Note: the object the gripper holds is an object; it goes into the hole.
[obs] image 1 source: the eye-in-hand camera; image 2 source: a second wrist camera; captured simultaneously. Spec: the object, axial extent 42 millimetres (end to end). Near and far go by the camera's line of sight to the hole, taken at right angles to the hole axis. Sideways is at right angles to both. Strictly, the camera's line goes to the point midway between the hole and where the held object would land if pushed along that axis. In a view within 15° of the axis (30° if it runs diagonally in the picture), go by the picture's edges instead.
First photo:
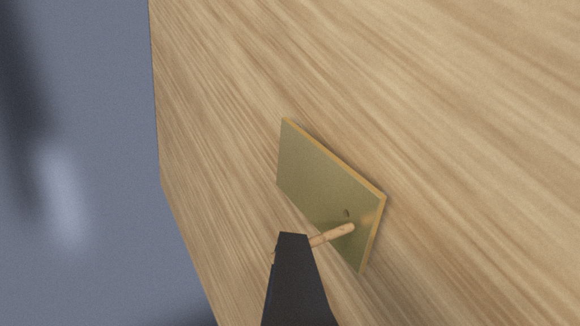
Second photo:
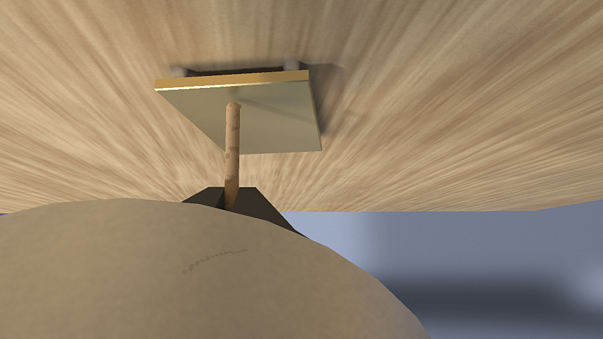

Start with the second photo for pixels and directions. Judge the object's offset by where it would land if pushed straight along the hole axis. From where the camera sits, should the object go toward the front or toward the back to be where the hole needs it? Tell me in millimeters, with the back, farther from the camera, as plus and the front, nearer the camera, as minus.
+7.1 mm
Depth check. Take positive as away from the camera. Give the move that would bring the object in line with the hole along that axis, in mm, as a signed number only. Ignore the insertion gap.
+7.1
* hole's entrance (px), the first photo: [346, 213]
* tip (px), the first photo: [353, 225]
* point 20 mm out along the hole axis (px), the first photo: [310, 227]
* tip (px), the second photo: [233, 102]
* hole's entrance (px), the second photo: [236, 106]
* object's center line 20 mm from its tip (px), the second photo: [232, 164]
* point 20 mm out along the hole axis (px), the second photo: [235, 165]
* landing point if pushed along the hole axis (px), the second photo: [233, 97]
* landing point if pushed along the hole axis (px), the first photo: [355, 224]
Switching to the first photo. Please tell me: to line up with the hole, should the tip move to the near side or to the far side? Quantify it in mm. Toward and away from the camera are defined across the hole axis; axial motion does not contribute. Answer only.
3.6 mm to the far side
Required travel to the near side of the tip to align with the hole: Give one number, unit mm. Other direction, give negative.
-3.6
